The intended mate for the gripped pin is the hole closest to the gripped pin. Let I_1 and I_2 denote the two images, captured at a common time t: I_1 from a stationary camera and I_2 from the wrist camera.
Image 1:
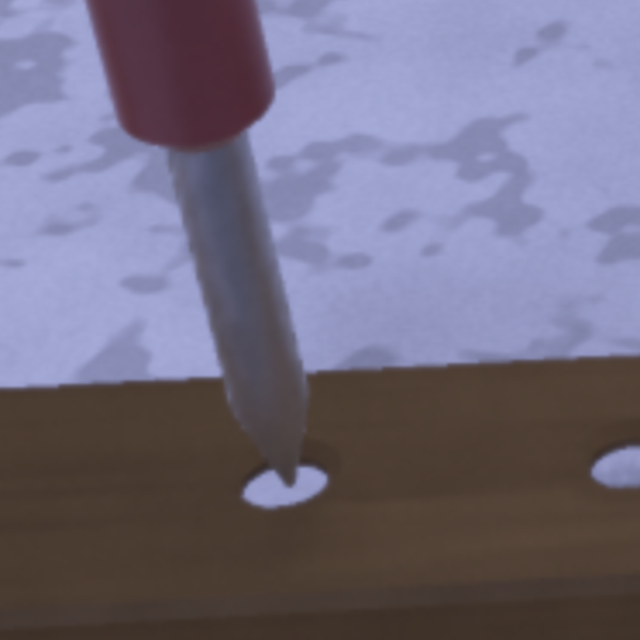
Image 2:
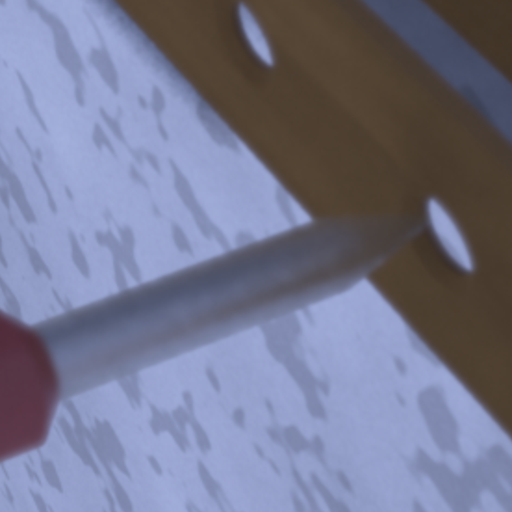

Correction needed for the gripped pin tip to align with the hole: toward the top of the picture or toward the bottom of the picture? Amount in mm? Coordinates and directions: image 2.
Down, 1.6 mm

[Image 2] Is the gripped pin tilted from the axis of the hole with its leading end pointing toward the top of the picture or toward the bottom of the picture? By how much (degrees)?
Down, 5°

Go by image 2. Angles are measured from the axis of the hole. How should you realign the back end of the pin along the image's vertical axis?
Tilt it down

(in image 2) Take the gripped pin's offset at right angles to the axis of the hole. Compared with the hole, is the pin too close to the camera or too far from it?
Too close

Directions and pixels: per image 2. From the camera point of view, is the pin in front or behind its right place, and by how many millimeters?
In front, 1.0 mm

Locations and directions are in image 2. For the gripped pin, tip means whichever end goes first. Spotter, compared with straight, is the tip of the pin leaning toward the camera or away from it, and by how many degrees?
Away from the camera, 6°

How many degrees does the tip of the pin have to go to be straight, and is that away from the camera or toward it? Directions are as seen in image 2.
6°, toward the camera

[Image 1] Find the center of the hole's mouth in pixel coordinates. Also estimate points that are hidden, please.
(282, 471)

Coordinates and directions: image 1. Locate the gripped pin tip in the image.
(290, 483)

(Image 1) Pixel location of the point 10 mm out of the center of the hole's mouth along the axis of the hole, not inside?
(256, 345)

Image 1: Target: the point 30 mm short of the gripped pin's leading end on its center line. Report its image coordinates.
(201, 121)

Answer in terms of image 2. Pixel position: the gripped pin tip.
(426, 219)

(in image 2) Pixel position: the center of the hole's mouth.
(435, 242)

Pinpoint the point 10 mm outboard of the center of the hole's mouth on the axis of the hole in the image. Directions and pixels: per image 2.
(310, 304)

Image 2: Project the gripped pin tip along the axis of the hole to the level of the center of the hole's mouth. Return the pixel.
(428, 217)

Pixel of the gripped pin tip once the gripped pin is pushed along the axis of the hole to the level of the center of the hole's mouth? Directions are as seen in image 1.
(290, 485)

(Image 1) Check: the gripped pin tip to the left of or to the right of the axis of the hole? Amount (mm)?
Right, 0.3 mm
